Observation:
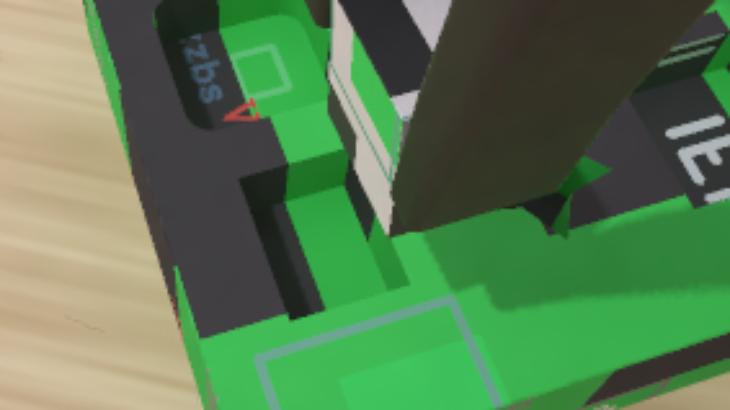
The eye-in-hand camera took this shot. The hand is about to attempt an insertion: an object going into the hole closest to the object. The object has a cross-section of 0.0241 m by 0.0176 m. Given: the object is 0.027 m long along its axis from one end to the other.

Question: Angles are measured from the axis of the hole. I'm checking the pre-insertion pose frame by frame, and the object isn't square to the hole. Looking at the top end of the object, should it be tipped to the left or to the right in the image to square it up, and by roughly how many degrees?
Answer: To the right, about 4.5°
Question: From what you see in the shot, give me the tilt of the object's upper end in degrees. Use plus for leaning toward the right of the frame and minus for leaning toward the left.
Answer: -4.5°
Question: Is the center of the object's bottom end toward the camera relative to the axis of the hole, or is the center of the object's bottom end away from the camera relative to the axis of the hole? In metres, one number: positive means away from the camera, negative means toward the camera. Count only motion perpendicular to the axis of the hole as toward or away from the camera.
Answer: -0.0008
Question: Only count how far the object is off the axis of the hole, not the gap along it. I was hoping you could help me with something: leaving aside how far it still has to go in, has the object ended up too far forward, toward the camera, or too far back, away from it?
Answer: forward
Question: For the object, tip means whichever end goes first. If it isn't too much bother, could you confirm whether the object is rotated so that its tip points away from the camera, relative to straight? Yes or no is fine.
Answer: No
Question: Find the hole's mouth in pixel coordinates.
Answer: (321, 230)
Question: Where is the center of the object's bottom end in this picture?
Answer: (411, 158)
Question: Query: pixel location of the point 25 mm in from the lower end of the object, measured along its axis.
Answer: (427, 44)
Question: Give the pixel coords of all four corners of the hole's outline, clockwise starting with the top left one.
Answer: (237, 178), (351, 146), (410, 284), (289, 321)
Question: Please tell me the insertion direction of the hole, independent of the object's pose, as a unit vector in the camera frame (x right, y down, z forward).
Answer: [0.00, 0.52, 0.85]
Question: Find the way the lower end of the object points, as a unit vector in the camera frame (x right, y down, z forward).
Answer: [0.05, 0.63, 0.77]
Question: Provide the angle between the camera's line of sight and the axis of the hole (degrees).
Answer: 25.6°
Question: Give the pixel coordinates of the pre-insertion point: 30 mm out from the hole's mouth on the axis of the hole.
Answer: (336, 145)
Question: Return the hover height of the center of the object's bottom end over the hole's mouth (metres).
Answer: 0.0329 m
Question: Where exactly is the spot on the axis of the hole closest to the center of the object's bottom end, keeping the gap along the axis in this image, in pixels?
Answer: (337, 136)
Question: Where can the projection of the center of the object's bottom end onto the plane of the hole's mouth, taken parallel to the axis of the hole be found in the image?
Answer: (384, 249)
